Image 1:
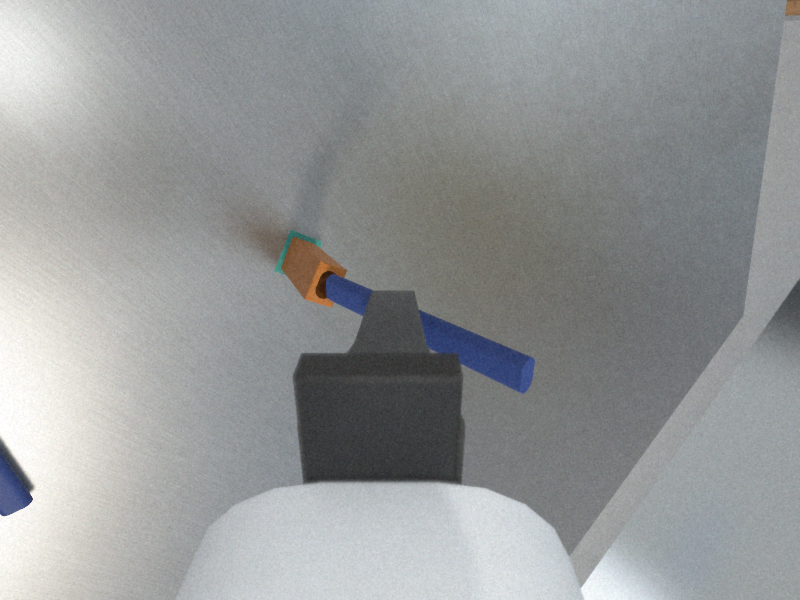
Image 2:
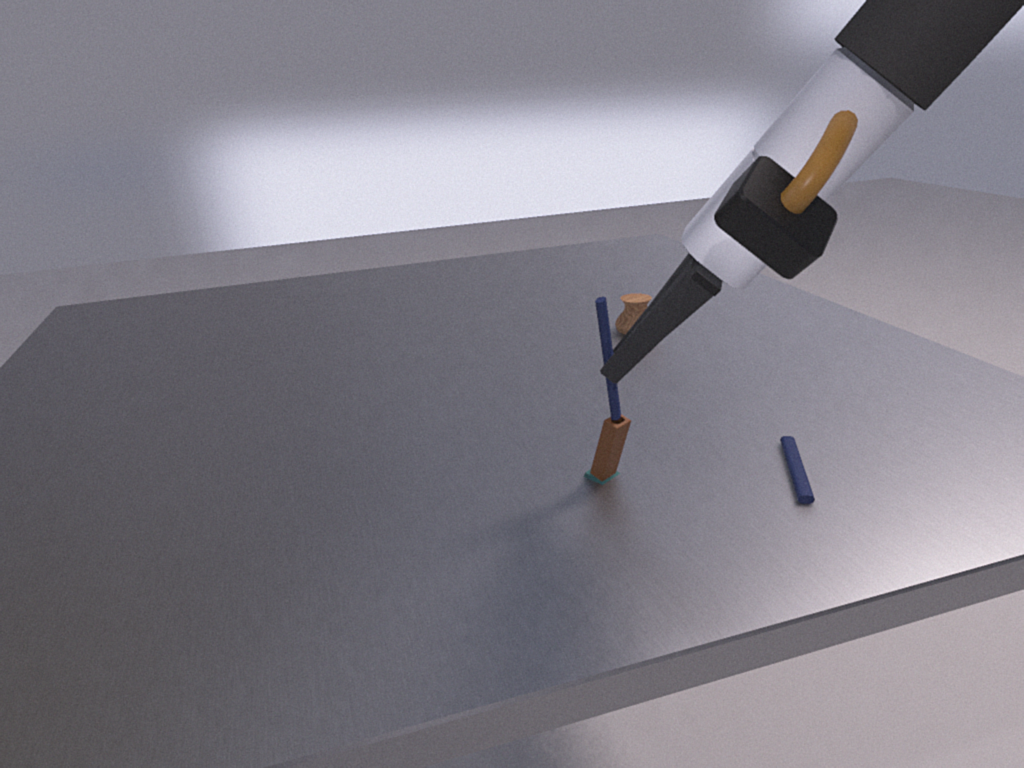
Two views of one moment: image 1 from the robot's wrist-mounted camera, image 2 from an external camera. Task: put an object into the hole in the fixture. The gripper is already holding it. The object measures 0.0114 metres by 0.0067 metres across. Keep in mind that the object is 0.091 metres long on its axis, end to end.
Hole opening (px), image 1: [326, 285]
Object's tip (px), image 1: [332, 287]
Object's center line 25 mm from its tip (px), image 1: [373, 305]
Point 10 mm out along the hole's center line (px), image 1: [333, 292]
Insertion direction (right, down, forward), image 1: [-0.41, -0.31, 0.86]
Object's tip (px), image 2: [616, 416]
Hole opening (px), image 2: [617, 420]
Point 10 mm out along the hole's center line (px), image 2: [620, 409]
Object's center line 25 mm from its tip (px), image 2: [612, 385]
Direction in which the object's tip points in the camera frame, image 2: [0.18, 0.89, 0.41]
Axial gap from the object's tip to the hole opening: 2.4 mm
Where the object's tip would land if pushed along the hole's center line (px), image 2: [615, 418]
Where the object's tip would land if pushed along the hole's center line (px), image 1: [331, 285]
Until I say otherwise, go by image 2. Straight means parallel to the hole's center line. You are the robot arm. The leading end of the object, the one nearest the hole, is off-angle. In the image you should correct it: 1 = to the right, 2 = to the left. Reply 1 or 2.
2
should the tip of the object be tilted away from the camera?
yes
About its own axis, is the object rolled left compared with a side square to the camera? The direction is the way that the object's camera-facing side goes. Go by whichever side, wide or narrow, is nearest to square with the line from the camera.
Yes
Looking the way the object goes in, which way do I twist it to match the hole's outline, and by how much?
Clockwise, 27°
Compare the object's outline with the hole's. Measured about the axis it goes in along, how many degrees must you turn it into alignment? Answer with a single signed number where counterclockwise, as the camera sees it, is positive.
-27 degrees
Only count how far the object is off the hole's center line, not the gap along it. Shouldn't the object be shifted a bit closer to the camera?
Yes
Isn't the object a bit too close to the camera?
No
